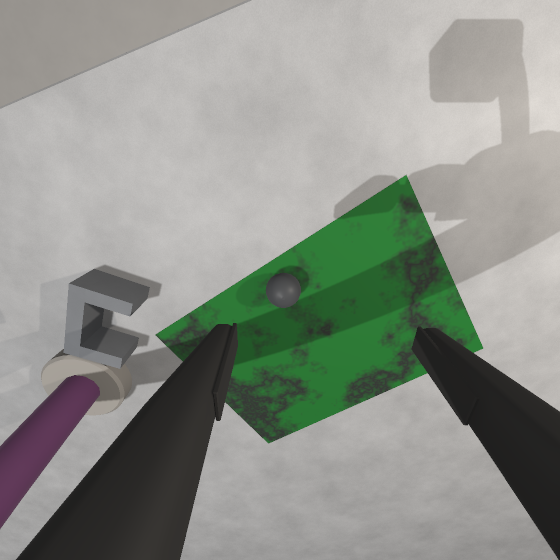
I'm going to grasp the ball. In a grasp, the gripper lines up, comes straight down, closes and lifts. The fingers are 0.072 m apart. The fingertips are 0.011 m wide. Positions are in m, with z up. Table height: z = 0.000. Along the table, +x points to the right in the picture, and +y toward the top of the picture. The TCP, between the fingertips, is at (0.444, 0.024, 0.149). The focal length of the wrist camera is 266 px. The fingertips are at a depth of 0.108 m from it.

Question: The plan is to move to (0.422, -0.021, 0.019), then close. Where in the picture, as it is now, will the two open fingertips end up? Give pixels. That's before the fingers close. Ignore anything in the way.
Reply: (237, 289) and (315, 291)

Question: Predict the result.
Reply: It's held firmly, and lifts cleanly.

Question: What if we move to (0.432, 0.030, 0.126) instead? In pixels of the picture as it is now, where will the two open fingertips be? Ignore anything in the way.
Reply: (219, 293) and (370, 296)

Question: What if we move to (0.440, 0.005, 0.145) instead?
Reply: (233, 363) and (392, 366)

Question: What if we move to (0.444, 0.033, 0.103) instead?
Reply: (248, 270) and (379, 272)

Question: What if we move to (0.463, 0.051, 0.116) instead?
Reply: (284, 245) and (435, 248)

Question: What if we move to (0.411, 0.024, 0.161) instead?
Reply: (144, 352) and (339, 356)

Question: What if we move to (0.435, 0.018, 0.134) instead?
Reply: (223, 325) and (377, 328)

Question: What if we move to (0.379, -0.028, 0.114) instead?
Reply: (145, 369) and (263, 371)

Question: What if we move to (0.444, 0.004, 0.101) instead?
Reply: (251, 314) and (370, 316)
